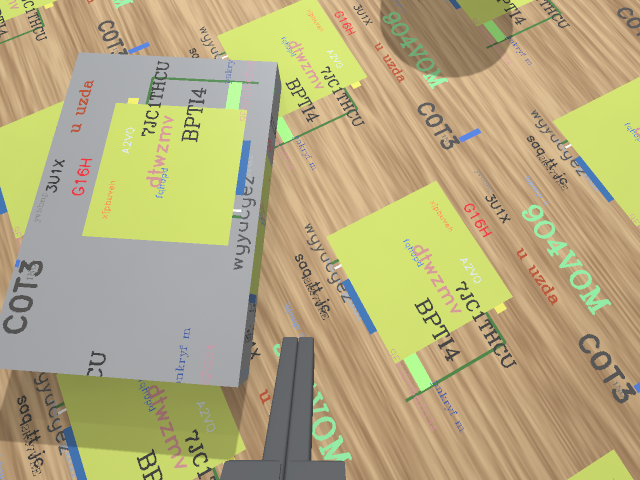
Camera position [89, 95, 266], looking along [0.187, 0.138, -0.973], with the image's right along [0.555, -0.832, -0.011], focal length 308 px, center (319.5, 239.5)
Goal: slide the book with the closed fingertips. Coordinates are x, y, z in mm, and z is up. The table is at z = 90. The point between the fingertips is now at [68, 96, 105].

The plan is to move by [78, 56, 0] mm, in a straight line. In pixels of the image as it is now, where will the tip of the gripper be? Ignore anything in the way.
[295, 169]

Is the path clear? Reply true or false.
true
